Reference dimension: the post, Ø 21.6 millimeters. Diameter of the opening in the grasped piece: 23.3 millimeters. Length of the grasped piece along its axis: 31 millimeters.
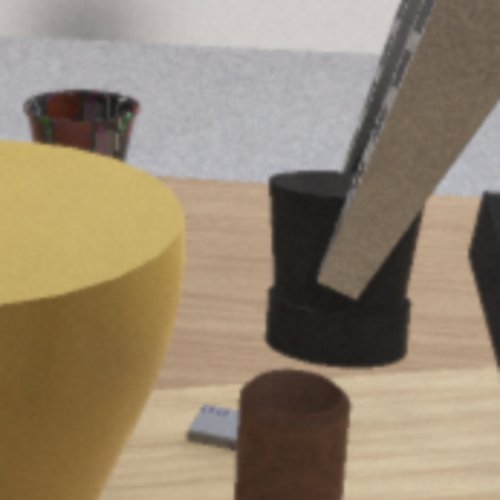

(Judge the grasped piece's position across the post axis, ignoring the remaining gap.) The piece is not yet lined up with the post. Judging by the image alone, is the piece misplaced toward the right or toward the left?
Toward the right
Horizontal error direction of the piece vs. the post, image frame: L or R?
R
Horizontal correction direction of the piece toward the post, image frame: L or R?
L
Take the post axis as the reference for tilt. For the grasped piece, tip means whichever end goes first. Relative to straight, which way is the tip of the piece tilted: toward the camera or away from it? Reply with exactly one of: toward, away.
toward
